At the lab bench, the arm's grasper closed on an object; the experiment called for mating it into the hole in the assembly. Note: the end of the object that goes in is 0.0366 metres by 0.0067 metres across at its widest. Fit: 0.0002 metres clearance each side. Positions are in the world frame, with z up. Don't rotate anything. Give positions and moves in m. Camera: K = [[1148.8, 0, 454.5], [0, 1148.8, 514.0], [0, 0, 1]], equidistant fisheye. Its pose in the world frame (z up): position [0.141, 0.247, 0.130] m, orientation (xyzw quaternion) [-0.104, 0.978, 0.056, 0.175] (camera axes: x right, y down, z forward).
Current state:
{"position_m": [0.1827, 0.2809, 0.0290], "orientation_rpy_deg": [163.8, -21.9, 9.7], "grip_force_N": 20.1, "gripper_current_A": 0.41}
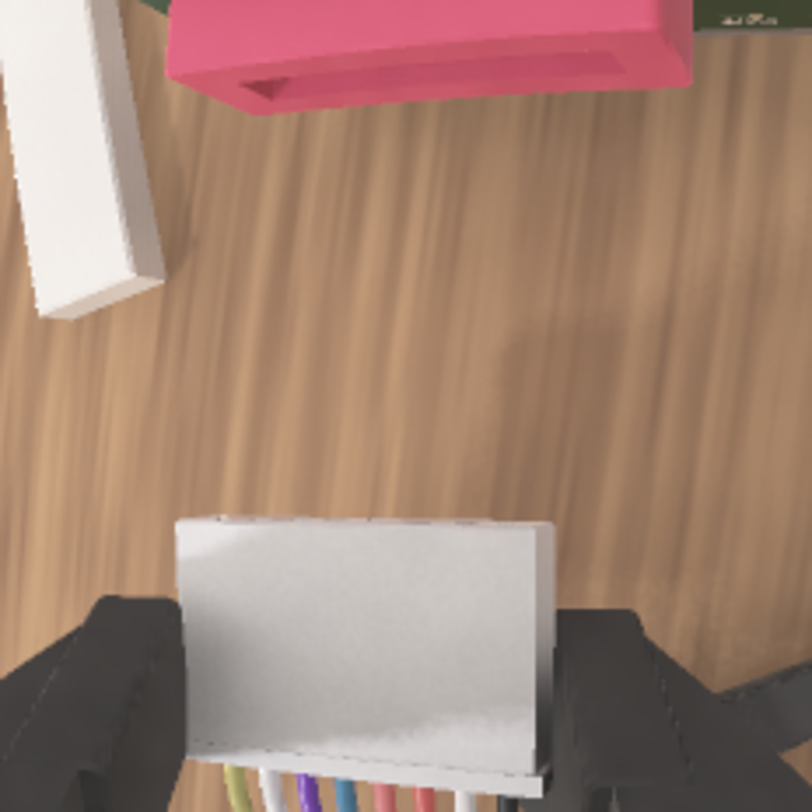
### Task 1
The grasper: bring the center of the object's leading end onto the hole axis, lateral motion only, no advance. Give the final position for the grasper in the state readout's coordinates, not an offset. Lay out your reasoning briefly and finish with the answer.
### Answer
Now at [0.1827, 0.2809, 0.0290]
Move by [-0.0056, -0.0009, 0.0004]
x: 0.1827 - 0.0056 = 0.1771
y: 0.2809 - 0.0009 = 0.2800
z: 0.0290 + 0.0004 = 0.0294
Final answer: [0.1771, 0.2800, 0.0294]
